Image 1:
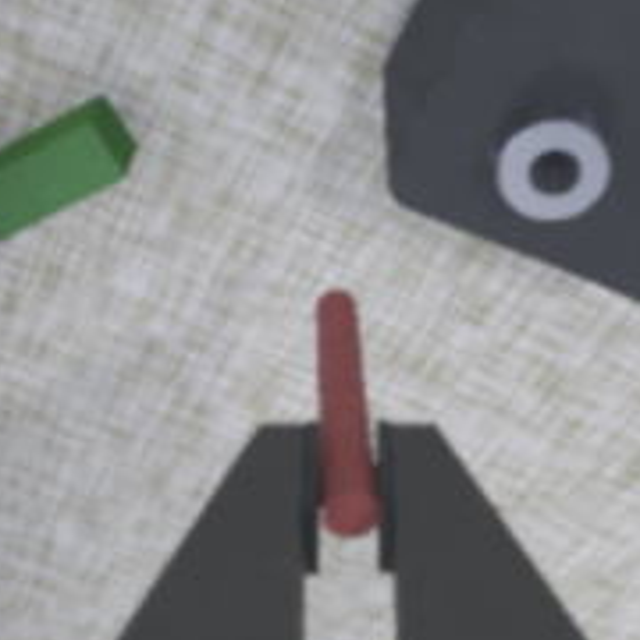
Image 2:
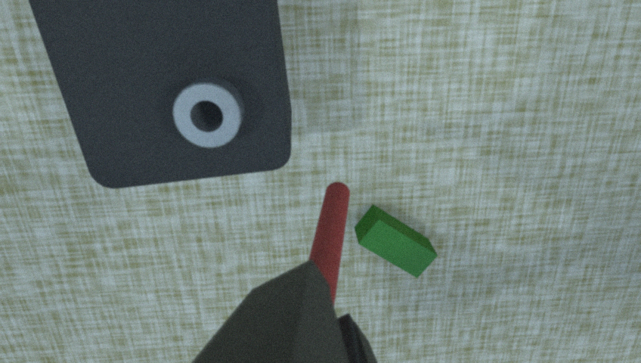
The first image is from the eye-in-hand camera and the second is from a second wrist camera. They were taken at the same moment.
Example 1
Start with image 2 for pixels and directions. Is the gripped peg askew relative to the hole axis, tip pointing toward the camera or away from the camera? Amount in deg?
6 degrees toward

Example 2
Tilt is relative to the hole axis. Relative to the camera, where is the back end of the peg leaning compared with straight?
Away from the camera

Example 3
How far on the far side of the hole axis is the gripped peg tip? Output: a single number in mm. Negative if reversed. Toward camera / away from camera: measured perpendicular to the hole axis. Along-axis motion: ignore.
12.5

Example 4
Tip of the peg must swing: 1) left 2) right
1
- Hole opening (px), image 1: [554, 173]
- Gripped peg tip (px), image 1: [336, 308]
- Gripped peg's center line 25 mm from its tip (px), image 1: [341, 386]
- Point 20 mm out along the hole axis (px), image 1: [577, 244]
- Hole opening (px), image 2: [206, 116]
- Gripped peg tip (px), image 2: [337, 192]
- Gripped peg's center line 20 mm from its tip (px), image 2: [329, 237]
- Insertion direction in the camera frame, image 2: [-0.06, -0.40, 0.91]
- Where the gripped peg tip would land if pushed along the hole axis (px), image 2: [335, 180]
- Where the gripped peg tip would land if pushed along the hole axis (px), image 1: [336, 279]
